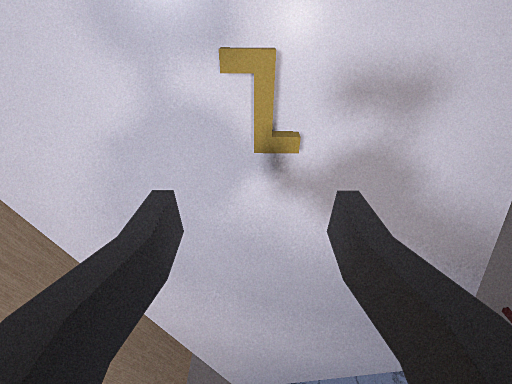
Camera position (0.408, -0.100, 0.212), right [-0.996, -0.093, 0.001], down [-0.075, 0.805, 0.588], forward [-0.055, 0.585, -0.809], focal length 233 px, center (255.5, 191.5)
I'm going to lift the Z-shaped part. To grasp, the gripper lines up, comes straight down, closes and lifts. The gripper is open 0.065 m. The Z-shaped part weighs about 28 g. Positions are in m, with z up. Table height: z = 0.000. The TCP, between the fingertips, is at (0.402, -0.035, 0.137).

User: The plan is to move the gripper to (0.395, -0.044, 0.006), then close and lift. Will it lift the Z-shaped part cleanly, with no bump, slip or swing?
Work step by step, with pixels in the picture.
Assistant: Open fingertips: (226, 105) and (302, 105)
Their height above the table: 0.006 m
Way in: clear.
The fingers overlap it by 0.008 m from their tips.
Width at the pads: 0.015 m
Once gripped, the pads press on it head-on.
Weight: about 28 g
Center of mass: (263, 105), 0.000 m horizontally from the middle of where it's gripped
The pads can hold that.
Answer: Yes.

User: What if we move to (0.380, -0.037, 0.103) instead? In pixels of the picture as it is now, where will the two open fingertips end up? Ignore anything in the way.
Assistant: (234, 172) and (354, 172)

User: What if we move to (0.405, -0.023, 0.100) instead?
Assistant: (192, 185) and (303, 186)

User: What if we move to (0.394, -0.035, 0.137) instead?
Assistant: (197, 213) and (348, 213)

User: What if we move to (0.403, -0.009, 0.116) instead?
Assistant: (191, 222) and (307, 222)
